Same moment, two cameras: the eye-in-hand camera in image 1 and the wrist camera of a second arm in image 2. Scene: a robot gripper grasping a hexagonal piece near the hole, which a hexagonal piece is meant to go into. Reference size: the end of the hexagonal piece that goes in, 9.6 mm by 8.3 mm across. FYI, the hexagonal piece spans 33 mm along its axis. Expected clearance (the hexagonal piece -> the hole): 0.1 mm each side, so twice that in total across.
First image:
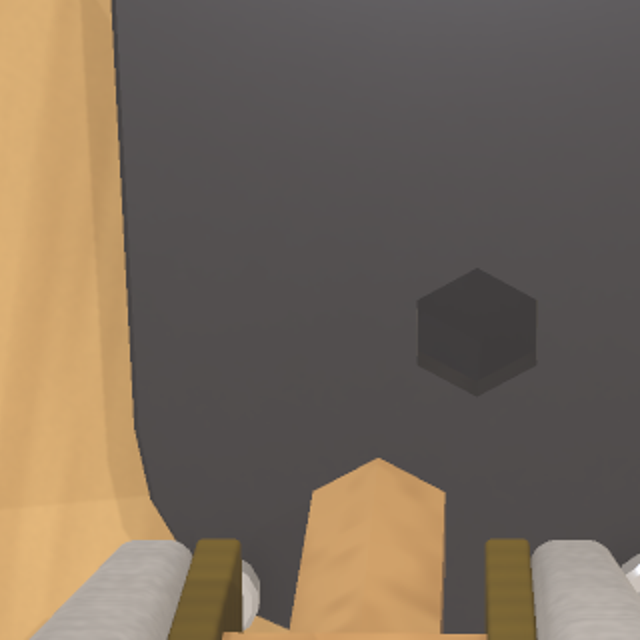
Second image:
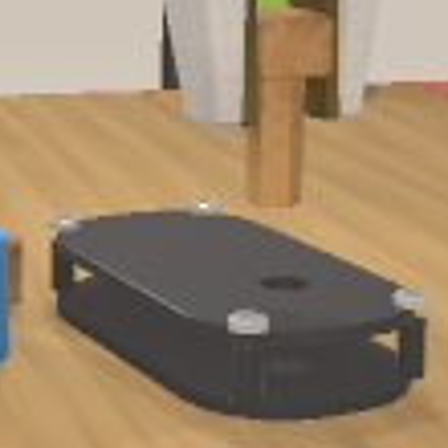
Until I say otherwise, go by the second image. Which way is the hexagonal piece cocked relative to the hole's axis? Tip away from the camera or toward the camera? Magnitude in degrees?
Away, 1°
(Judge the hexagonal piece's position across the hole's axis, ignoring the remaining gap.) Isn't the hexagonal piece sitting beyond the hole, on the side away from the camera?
No
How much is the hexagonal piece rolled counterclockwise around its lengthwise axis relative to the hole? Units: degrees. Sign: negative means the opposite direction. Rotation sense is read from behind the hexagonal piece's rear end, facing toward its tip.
0
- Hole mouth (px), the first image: (477, 333)
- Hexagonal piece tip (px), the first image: (379, 526)
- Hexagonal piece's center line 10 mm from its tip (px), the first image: (371, 610)
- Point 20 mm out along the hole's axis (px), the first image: (480, 459)
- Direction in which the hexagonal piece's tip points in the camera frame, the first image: [0.01, -0.31, 0.95]
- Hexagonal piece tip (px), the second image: (273, 201)
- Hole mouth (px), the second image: (284, 283)
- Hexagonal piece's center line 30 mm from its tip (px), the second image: (277, 28)
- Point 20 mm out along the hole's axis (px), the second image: (287, 173)
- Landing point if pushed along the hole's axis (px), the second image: (271, 296)
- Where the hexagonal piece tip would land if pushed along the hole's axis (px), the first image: (388, 413)
